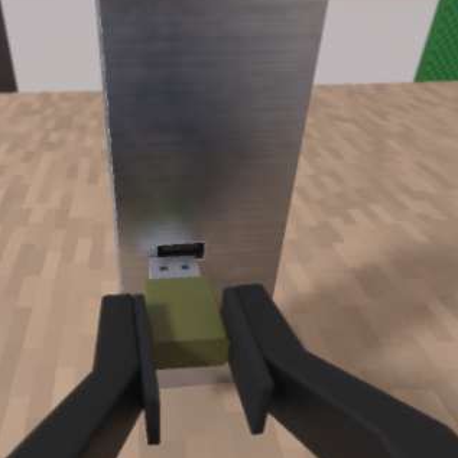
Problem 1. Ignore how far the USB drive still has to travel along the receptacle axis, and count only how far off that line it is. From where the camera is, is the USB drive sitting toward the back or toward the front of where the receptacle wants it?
back
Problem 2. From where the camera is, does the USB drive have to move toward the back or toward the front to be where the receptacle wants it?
front
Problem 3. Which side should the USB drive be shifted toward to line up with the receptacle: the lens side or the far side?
the lens side
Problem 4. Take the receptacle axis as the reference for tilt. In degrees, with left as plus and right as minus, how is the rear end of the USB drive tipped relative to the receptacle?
+1.8°
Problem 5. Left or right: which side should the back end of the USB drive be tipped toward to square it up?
Right
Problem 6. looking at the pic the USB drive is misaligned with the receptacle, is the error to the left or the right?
to the left
